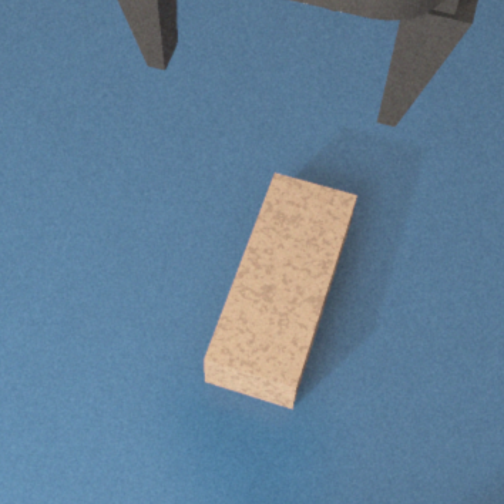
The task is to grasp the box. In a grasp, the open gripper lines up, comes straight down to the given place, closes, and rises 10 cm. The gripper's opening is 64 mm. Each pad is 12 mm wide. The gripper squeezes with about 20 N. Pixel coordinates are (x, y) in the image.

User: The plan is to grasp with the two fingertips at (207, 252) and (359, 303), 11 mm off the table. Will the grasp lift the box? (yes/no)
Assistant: yes
